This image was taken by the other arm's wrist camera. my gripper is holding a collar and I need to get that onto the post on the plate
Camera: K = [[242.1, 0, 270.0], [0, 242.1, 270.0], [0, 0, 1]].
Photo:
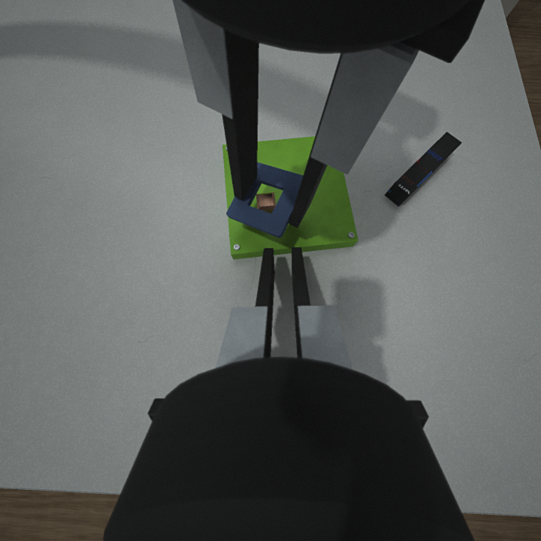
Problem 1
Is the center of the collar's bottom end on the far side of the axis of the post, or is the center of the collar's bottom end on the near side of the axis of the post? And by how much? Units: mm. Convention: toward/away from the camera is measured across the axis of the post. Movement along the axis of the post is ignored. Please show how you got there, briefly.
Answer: Bottom at (267, 199), post at (266, 199)
Gap along the axis ≈ 8.7 mm
Pushed straight on, it lands at (267, 205)
Its miss has a component of 6.0 px to the near side
Scale that way ≈ 1.2 px/mm
Offset = 6.0 / 1.2 = 5.0 mm
Answer: Near side, 5.0 mm
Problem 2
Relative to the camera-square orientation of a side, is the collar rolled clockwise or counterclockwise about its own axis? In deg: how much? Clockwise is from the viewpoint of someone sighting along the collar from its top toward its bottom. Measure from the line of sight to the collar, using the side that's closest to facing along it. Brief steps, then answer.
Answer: Across its bottom, its midline runs from (253, 227) to (281, 172)
Square to the camera, that would run from (240, 216) to (294, 181)
So it's rolled about 35° counterclockwise
Answer: Counterclockwise, 35 deg
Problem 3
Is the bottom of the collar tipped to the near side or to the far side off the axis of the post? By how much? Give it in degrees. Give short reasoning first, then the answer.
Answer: Bottom at (267, 199)
10 mm back along its center line: (263, 192)
If it were straight, that would be at (267, 191)
The difference has a component of 0.3 px to the near side
At about 1.32 px/mm, that's 0.3 / 1.32 = 0.2 mm
Its top leans asin(0.2 / 10) = 1° that way, so its bottom points to the far side
Answer: Far side, 1 deg
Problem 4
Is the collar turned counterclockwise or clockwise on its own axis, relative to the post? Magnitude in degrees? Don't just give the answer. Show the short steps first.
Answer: Across its bottom, its midline runs from (253, 227) to (281, 172)
Matched to the post, that would run from (270, 228) to (263, 172)
So it's rolled about 34° clockwise
Answer: Clockwise, 34 deg
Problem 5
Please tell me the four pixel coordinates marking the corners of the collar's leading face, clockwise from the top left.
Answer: (255, 164), (309, 180), (280, 239), (227, 217)
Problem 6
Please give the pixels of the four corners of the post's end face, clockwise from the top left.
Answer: (258, 194), (272, 193), (273, 205), (260, 206)
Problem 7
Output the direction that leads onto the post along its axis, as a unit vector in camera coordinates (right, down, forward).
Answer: [0.00, 0.24, 0.97]
